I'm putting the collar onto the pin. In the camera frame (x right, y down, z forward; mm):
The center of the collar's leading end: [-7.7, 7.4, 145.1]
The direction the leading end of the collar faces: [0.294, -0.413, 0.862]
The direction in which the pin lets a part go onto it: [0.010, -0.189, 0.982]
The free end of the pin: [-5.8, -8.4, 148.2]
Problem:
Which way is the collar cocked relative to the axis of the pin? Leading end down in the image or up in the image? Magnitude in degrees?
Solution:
up, 14°
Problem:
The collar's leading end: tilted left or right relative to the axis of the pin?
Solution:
right
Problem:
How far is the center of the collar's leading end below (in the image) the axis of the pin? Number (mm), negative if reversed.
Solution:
15.0
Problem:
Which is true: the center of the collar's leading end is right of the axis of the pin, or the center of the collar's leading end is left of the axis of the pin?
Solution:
left
